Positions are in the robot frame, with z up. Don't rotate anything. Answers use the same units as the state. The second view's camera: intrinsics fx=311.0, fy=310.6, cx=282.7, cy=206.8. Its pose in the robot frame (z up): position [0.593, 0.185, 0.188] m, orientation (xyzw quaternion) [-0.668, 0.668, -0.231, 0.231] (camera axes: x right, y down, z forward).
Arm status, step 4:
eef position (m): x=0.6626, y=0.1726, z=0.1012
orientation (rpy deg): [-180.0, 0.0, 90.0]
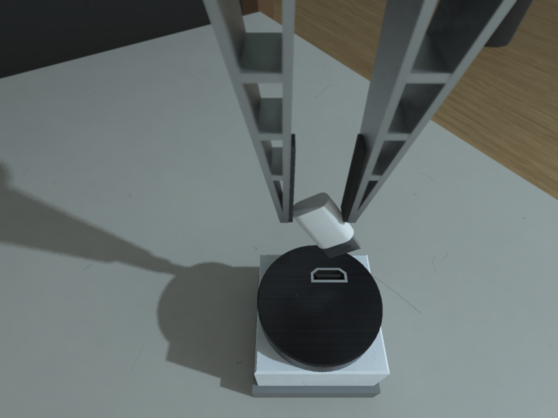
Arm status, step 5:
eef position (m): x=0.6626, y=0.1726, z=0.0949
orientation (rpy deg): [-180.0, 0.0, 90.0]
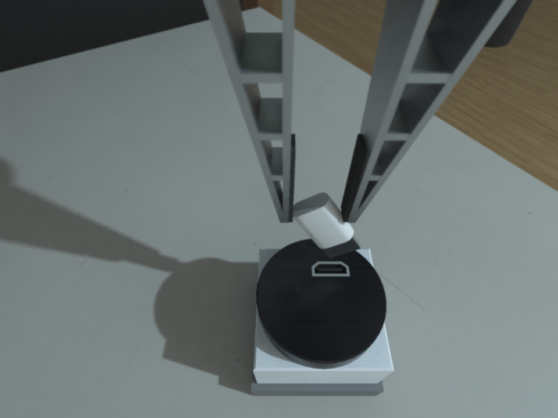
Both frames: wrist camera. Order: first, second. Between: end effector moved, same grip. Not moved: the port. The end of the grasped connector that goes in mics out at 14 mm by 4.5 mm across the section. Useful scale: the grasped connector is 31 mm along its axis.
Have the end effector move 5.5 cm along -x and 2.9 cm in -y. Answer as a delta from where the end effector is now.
x=-0.0550, y=-0.0290, z=0.0000
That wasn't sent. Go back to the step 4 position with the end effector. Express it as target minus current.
x=0.0000, y=0.0000, z=0.0063
